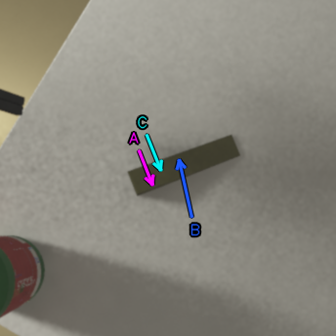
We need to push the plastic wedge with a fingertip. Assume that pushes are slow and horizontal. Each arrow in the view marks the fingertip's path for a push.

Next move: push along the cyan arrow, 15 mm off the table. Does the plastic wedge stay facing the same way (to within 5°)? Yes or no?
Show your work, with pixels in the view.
The push goes from (146, 135) to (160, 169).
In the view, it goes mostly down.
The center of mass is at (171, 169).
The push's line passes left of the center of mass.
Pushing down, left of the center of mass, turns it counterclockwise.
Answer: No
